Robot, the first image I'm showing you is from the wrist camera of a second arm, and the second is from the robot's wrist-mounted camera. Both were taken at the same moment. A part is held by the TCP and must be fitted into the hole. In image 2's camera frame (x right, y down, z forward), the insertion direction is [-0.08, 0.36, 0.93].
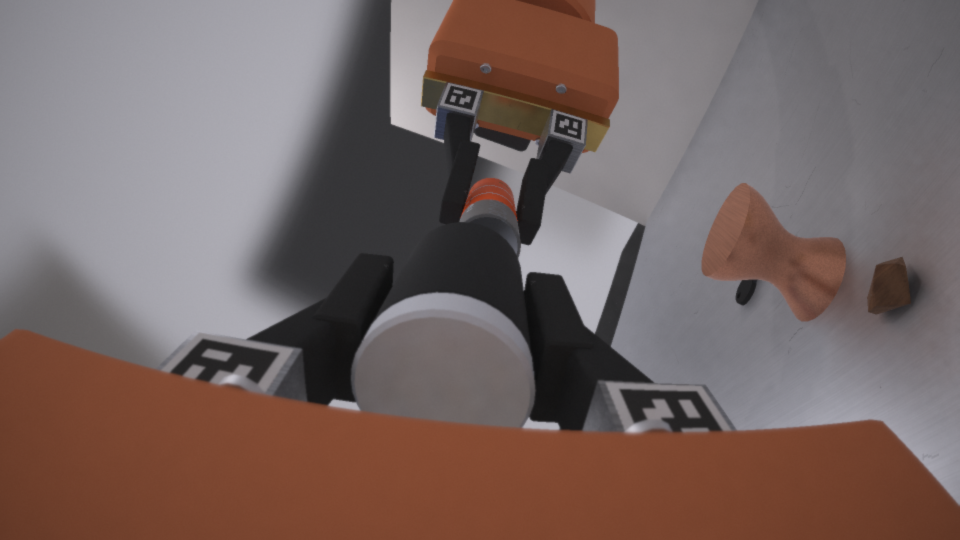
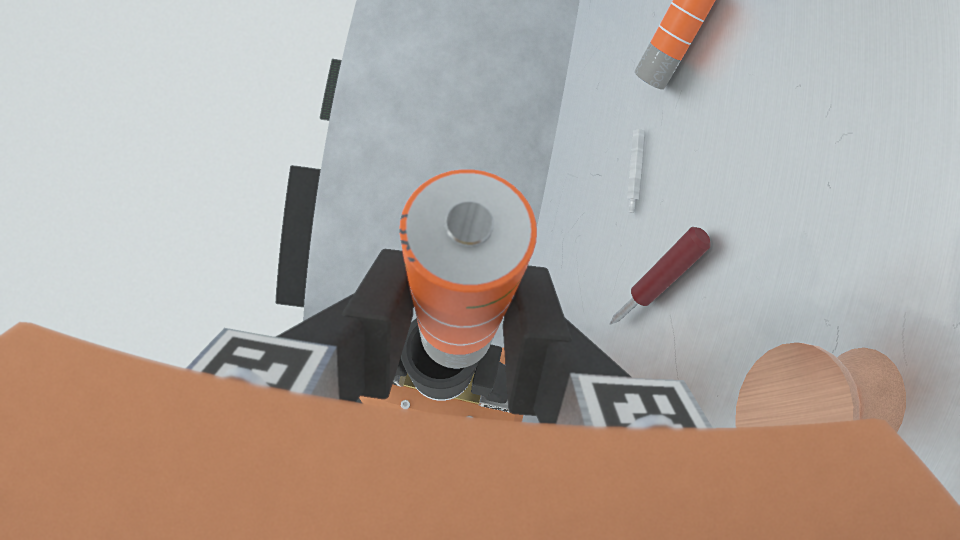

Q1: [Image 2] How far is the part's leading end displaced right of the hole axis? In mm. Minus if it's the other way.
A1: 5.0
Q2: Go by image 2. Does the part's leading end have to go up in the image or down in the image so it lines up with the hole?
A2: up
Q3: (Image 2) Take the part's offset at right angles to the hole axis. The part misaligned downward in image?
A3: Yes
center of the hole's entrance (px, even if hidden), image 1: (463, 277)
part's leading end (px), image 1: (486, 246)
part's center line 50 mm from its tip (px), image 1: (490, 210)
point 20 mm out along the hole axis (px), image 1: (468, 252)
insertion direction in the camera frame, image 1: [-0.04, 0.35, -0.94]
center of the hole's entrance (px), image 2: (440, 348)
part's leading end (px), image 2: (456, 333)
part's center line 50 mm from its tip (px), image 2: (463, 273)
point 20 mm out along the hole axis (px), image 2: (439, 336)
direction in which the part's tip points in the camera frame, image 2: [-0.08, 0.36, 0.93]
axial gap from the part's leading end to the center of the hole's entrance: 28.0 mm
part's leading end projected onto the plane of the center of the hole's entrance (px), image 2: (454, 351)
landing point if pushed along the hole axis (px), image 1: (484, 280)
